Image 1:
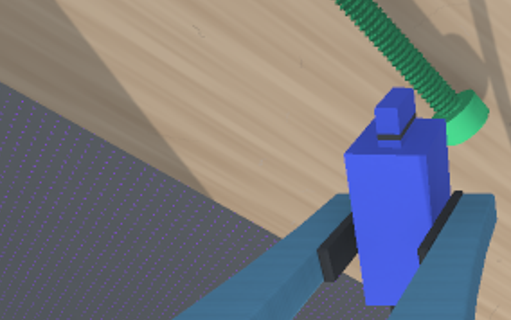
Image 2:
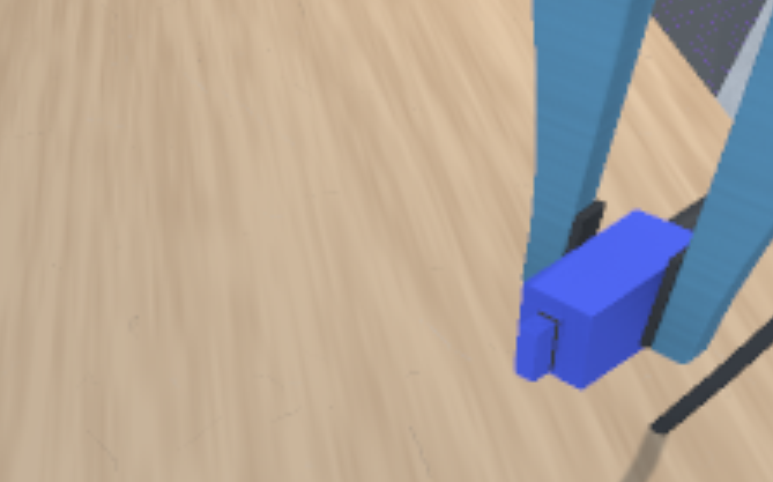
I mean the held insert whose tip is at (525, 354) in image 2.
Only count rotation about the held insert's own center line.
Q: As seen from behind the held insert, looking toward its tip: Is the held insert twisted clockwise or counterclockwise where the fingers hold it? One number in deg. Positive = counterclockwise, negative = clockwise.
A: -6
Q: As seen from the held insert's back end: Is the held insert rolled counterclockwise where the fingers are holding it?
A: No
